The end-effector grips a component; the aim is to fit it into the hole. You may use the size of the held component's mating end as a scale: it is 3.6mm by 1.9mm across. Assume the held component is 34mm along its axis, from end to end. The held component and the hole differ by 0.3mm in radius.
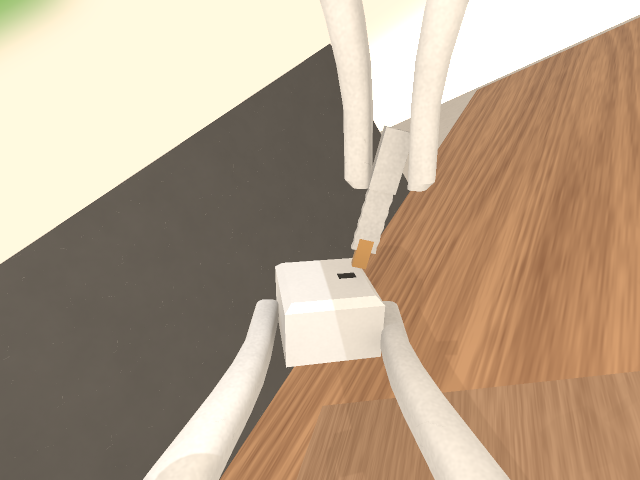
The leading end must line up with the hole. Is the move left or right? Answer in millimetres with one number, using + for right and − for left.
-2.8
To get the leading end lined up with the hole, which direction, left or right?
Left
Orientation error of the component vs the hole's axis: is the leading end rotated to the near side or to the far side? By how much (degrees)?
2.9 deg to the near side
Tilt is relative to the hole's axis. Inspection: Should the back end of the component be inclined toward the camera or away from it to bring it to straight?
The back end should be inclined 2.9° toward the camera.
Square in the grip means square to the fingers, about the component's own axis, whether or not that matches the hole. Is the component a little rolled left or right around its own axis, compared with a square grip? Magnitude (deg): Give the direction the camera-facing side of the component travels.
Unclear from this view: somewhere between 0.0 deg and 33.0 deg right. A closer look or another angle would help.
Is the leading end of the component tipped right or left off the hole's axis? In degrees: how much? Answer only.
12.4 deg left
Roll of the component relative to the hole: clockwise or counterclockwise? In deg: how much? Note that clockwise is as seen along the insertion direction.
Hard to tell from this view: somewhere between 30.0 deg clockwise and 2.0 deg counterclockwise. I'd look again from closer, or from another side.
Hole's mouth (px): [346, 275]
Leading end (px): [358, 266]
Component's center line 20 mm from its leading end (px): [381, 189]
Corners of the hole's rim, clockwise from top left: [337, 274], [353, 272], [355, 277], [339, 278]
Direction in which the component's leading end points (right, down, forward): [-0.23, 0.90, 0.37]
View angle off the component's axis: 67.5 deg
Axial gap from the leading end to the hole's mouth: 2.2 mm
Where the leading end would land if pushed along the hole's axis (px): [357, 274]
